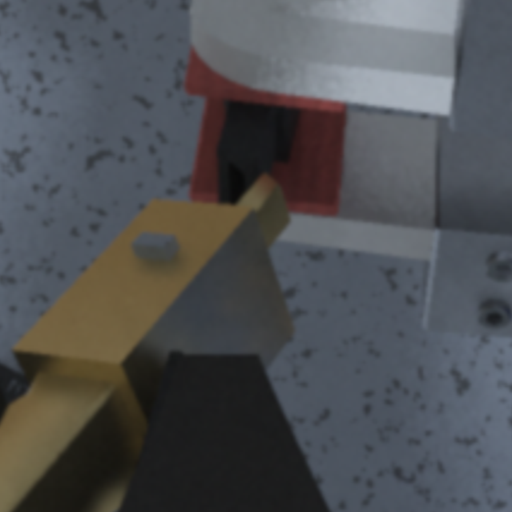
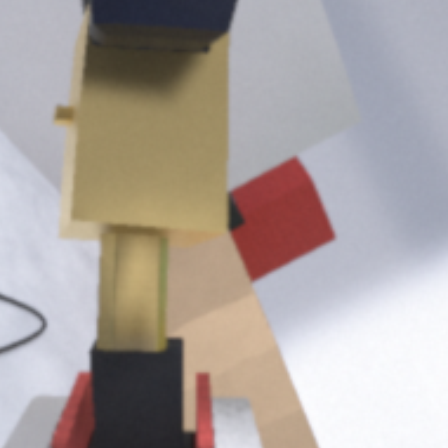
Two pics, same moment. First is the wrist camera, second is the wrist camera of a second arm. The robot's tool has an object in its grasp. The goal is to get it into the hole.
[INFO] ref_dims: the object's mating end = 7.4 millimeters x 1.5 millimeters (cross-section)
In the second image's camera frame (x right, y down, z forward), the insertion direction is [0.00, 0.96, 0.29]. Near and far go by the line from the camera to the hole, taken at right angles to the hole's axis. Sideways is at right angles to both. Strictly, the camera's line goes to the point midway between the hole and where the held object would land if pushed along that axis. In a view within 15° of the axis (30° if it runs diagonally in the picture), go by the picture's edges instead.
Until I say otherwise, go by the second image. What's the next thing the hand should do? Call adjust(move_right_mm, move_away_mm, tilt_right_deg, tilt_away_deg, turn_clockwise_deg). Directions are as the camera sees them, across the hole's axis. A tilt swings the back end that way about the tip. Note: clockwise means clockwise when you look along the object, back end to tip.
adjust(0.5, 4.6, -4, -18, 19)
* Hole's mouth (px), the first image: (237, 190)
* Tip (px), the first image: (279, 202)
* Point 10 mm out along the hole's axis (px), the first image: (221, 254)
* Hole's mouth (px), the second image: (137, 342)
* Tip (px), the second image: (132, 350)
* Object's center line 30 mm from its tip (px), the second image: (145, 75)
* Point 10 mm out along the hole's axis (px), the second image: (134, 253)
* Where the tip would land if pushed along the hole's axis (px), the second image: (133, 357)
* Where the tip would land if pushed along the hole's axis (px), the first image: (280, 197)
